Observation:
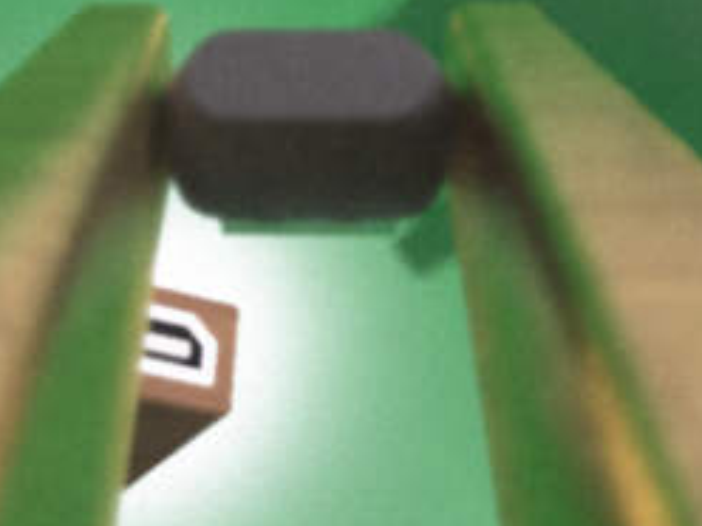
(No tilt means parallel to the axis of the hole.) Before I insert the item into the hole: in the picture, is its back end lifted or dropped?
Dropped
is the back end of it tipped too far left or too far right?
left
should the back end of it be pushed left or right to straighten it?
right
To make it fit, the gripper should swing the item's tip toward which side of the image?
Left
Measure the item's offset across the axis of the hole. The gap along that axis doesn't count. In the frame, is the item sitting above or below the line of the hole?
Below
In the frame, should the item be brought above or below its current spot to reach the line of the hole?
Above
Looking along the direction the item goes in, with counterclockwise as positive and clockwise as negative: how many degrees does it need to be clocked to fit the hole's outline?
-5°
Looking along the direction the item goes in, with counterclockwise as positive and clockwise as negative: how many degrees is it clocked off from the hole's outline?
5°
